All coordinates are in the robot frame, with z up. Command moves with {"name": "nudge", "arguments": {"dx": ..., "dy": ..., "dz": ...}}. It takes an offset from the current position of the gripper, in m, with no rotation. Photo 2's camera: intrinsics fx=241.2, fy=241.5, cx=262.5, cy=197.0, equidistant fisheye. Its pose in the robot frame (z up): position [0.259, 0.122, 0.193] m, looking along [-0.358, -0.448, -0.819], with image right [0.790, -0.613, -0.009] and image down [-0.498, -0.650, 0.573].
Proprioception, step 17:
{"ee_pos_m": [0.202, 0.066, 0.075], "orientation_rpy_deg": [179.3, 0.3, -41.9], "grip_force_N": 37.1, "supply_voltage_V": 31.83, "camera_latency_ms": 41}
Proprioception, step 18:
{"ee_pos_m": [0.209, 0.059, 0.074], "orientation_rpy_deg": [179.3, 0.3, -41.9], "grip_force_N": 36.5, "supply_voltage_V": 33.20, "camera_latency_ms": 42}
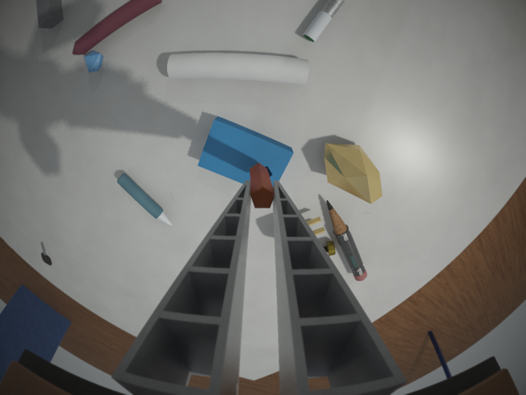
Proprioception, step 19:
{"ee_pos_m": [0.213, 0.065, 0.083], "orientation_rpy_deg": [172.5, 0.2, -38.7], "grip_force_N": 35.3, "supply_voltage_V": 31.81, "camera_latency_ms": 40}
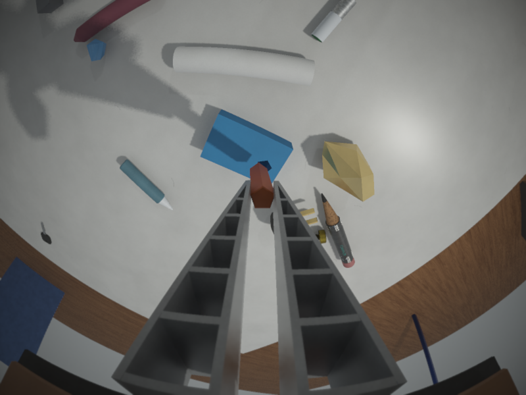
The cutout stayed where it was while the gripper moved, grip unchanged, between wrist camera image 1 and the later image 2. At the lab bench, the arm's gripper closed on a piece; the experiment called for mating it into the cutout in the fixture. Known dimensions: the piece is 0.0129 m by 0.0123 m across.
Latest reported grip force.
35.3 N
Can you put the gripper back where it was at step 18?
{"name": "nudge", "arguments": {"dx": -0.004, "dy": -0.006, "dz": -0.009}}
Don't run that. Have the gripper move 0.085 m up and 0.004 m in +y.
{"name": "nudge", "arguments": {"dx": 0.000, "dy": 0.004, "dz": 0.085}}
